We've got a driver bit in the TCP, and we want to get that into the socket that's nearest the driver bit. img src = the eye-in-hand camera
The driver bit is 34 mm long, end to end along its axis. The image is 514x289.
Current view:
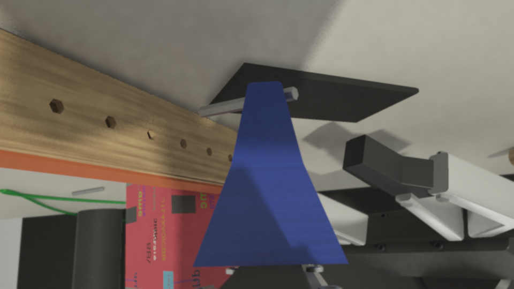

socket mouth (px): (151, 134)
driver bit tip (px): (201, 112)
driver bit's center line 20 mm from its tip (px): (253, 101)
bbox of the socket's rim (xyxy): [147, 128, 155, 140]
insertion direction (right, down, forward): [-0.88, 0.19, 0.43]
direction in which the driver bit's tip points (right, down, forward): [-0.81, 0.10, 0.57]
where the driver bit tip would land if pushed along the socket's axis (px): (153, 126)

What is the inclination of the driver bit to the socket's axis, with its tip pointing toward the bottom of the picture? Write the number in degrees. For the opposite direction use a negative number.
-3.3

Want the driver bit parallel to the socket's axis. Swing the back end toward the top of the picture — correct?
yes

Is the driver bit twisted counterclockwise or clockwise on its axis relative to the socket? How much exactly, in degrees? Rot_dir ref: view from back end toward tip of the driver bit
Can't tell exactly from this view: somewhere between 12.0° clockwise and 20.0° counterclockwise. A closer look or another angle would help.

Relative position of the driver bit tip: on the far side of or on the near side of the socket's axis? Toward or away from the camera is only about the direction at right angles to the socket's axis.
far side

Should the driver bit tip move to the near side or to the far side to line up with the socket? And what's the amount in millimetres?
near side, 2 mm

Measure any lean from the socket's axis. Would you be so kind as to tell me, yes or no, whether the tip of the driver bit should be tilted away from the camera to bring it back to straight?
No

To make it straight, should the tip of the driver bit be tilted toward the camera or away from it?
The tip should be tilted 10.1° toward the camera.
